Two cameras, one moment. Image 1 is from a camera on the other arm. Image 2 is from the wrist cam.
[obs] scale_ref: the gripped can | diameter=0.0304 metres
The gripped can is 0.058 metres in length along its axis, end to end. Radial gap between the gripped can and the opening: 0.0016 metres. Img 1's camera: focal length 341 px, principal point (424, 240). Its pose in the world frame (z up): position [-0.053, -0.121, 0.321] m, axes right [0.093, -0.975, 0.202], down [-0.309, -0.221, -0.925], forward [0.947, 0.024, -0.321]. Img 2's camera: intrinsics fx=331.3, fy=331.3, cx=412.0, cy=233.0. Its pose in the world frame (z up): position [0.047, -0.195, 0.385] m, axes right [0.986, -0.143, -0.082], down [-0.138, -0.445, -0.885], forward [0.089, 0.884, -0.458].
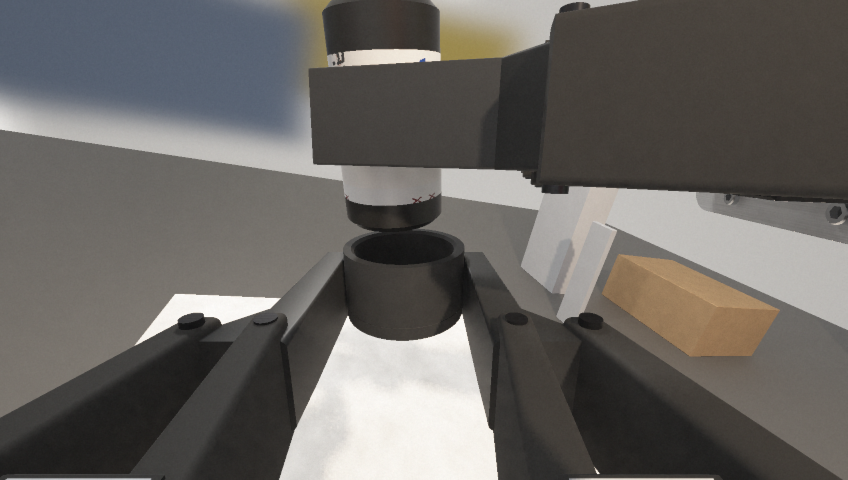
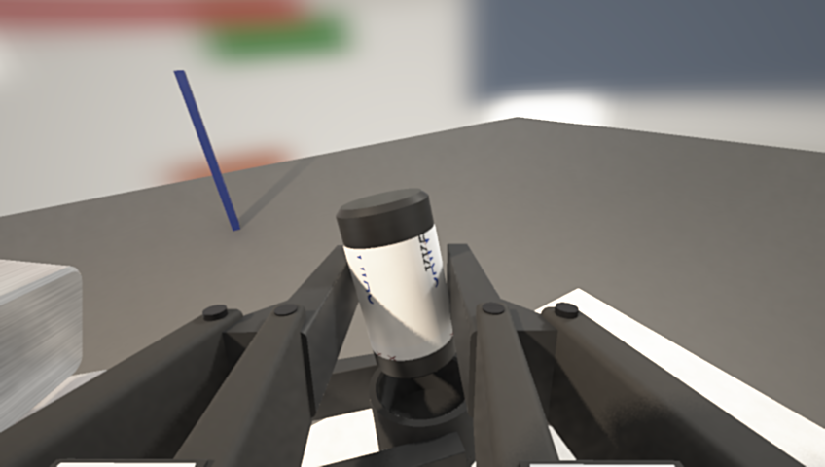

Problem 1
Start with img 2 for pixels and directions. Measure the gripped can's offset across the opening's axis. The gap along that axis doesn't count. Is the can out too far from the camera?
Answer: Yes
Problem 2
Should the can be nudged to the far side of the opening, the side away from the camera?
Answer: No
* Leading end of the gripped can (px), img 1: (395, 217)
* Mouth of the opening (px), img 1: (404, 244)
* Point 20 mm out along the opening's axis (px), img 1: (403, 185)
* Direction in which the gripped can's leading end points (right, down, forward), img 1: [0.03, 0.92, 0.40]
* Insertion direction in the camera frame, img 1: [0.00, 0.95, 0.31]
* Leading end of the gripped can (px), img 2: (417, 353)
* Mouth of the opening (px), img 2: (423, 380)
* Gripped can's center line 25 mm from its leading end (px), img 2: (402, 291)
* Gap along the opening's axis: 9.9 mm
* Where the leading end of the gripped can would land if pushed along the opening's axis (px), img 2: (420, 376)
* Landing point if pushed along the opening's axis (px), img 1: (396, 245)
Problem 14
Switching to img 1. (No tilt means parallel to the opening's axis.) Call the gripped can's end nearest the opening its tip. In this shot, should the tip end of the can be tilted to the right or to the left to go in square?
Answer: It should be tilted to the left.
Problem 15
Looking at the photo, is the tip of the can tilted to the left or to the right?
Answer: To the right.
